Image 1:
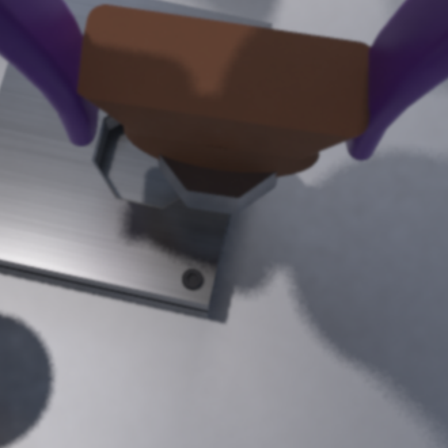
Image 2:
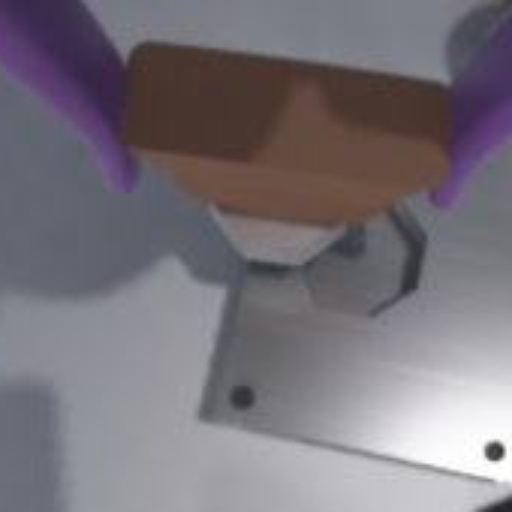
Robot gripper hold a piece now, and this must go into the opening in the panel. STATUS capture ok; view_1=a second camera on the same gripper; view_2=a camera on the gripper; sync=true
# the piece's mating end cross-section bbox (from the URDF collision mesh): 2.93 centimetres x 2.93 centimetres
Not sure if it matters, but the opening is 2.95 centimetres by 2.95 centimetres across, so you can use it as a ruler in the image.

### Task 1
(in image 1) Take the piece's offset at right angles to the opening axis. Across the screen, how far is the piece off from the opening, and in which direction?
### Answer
17.5 mm to the right

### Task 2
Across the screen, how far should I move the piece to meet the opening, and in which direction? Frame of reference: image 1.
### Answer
17.5 mm to the left

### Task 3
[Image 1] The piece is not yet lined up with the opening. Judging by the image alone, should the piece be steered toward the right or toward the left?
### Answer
Toward the left

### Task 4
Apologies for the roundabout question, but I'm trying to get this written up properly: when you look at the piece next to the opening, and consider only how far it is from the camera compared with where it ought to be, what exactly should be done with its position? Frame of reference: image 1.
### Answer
Move it farther from the camera

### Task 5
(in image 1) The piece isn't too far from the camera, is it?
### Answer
No, it isn't.
